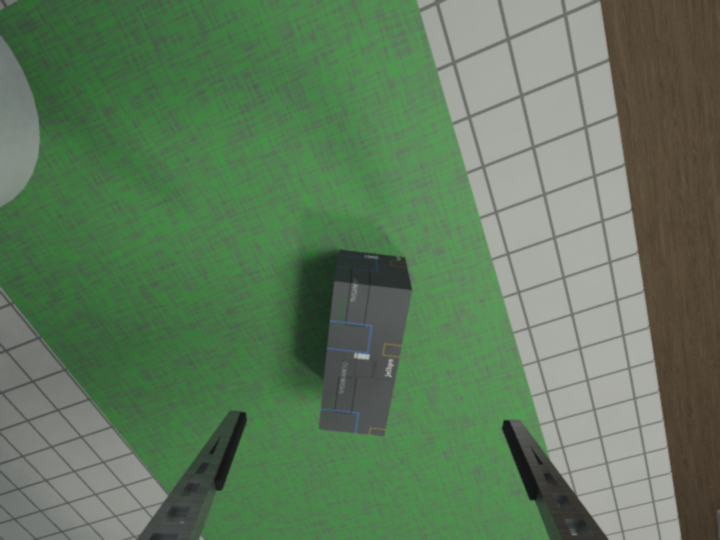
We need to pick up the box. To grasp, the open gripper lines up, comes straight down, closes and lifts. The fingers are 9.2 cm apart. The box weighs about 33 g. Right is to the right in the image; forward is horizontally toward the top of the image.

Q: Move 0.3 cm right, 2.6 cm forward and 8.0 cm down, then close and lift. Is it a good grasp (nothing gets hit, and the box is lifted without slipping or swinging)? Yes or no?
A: No
